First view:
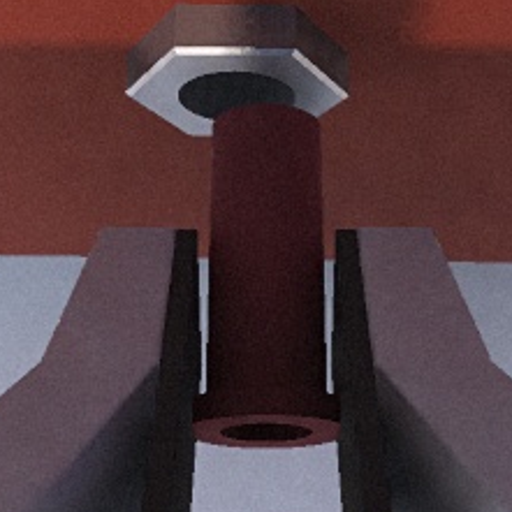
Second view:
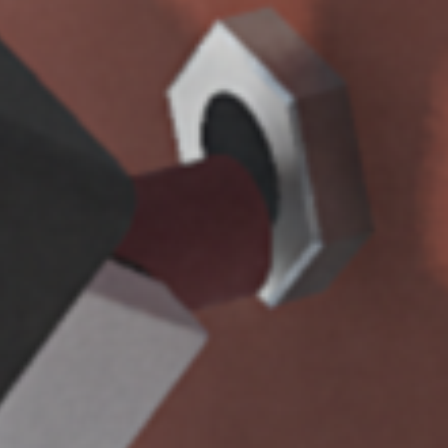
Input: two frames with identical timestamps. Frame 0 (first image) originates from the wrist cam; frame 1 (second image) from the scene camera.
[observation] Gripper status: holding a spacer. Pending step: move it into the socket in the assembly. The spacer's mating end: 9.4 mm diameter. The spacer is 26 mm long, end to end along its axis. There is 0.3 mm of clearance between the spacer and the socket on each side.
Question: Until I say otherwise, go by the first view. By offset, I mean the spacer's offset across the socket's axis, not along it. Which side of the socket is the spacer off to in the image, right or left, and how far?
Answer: Right, 2.6 mm
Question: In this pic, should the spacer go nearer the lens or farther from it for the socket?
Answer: Nearer
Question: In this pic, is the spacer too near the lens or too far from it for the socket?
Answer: Too far
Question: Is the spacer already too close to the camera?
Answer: No
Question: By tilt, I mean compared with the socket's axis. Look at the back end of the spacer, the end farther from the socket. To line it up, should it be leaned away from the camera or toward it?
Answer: Away
